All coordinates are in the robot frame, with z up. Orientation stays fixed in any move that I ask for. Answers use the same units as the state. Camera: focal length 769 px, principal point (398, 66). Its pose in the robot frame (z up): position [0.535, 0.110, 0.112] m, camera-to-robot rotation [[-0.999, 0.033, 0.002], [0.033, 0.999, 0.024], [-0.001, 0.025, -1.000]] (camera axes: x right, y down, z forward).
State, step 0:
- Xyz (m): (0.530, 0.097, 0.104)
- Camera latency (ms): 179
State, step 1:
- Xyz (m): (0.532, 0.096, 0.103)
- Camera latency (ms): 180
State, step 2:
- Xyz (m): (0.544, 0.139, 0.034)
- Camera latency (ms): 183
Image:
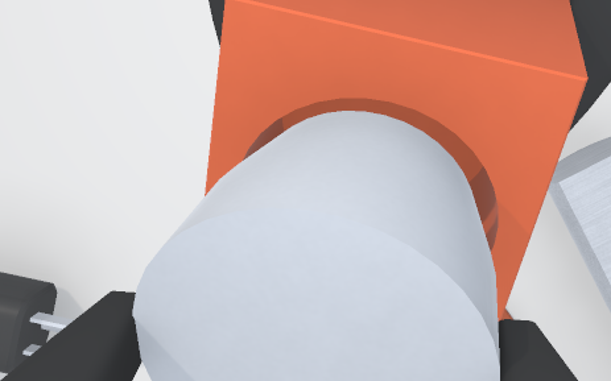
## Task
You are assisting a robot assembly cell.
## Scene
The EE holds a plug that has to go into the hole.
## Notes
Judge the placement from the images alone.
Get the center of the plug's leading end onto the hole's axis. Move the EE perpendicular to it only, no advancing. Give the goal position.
(0.545, 0.142, 0.032)

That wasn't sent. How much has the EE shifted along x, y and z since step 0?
(0.014, 0.042, -0.070)
